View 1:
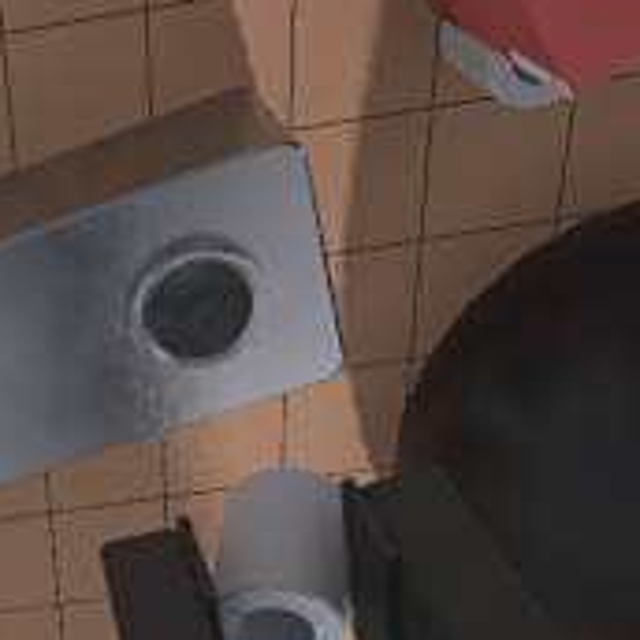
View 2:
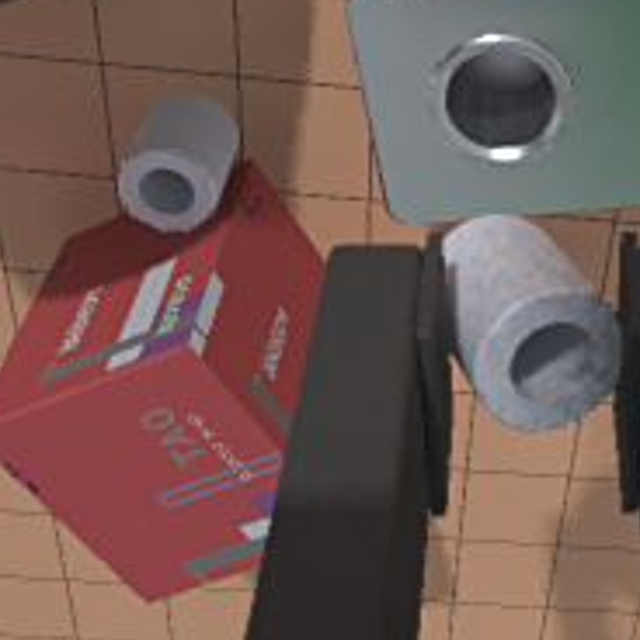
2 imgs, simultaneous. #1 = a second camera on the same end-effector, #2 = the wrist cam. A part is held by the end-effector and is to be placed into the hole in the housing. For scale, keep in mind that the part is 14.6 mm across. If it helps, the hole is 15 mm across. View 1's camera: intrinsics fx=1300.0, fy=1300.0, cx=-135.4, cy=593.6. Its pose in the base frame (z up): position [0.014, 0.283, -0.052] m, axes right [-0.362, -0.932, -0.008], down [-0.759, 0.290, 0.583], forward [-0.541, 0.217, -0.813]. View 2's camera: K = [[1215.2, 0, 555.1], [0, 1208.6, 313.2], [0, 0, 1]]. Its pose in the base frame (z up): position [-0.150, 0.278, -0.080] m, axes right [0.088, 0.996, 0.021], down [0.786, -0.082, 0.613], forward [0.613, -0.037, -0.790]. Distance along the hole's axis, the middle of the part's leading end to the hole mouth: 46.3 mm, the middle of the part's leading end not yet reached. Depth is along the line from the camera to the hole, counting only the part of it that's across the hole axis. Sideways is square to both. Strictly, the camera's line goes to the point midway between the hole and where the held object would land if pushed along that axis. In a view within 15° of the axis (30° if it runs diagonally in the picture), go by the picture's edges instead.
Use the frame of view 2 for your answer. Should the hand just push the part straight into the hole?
Not yet. Swing the part's tail end 19° left and 12° away from the camera, pivoting on its leading end. Shift the part 0.0045 m away from the camera. Then slide it straight in.
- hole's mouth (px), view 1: x=200, y=314
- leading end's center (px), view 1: x=288, y=513
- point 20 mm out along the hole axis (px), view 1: x=232, y=377
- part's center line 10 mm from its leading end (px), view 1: x=281, y=577
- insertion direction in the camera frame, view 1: [0.01, -0.58, 0.81]
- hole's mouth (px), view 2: x=500, y=104
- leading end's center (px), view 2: x=491, y=281
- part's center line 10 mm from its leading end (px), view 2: x=524, y=324
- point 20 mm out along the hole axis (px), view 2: x=498, y=183
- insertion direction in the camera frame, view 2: [-0.02, -0.61, 0.79]
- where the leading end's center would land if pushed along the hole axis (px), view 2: x=498, y=73
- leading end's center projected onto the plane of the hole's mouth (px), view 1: x=205, y=342

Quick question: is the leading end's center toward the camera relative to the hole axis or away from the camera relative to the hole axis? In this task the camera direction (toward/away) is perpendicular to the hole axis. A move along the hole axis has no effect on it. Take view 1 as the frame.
away

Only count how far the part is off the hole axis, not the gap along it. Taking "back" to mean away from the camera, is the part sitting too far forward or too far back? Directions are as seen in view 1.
too far back
